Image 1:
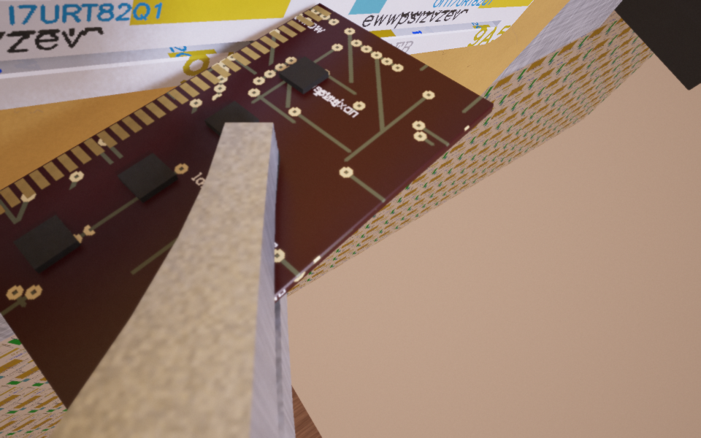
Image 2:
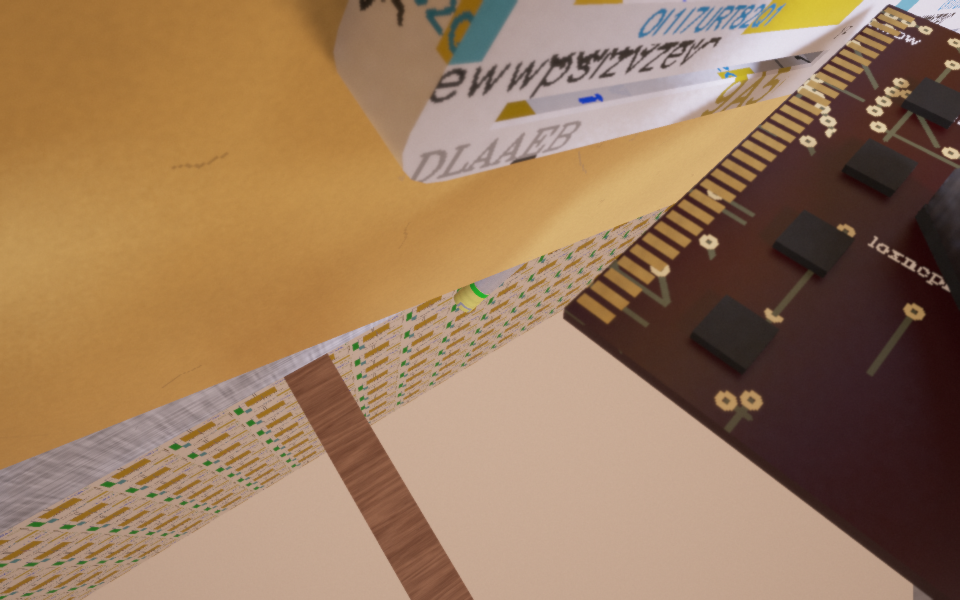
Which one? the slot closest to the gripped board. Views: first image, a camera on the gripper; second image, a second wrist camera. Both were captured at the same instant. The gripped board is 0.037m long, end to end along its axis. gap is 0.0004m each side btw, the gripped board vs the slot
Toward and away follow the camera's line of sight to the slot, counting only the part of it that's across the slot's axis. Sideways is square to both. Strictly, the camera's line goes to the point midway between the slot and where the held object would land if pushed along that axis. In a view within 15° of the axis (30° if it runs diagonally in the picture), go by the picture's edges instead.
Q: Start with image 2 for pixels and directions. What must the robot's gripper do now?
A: Swing the gripped board's tail end 19 deg to the left and 3 deg further from the camera, pivoting on its leading end. Turn it 20 deg clockwise, as seen from its tail end. Move the gripped board 1.2 mm nearer to the camera. Then slide it straight in.
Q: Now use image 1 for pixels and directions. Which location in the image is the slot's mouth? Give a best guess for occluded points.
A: (133, 57)
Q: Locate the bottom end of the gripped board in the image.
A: (164, 97)
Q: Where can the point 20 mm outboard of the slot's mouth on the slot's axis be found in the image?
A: (195, 160)
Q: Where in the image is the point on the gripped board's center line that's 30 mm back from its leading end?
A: (298, 209)
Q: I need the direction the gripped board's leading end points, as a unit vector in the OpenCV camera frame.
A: [-0.72, -0.57, 0.39]
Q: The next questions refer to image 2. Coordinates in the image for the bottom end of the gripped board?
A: (751, 133)
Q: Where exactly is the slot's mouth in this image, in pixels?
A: (704, 79)
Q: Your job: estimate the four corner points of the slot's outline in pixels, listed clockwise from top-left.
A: (512, 105), (824, 52), (811, 64), (498, 125)
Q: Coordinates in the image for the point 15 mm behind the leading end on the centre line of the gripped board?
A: (880, 204)
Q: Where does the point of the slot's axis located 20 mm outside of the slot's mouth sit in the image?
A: (821, 219)
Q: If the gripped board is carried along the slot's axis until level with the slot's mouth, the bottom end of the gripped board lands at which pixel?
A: (707, 80)
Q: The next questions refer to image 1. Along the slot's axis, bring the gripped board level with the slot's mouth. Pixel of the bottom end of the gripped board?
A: (140, 58)
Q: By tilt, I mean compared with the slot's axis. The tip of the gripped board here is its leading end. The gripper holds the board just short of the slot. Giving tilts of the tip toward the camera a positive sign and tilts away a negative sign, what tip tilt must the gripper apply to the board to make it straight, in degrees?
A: +14°
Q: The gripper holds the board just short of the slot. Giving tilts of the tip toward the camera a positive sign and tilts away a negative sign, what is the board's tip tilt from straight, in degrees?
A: -14°
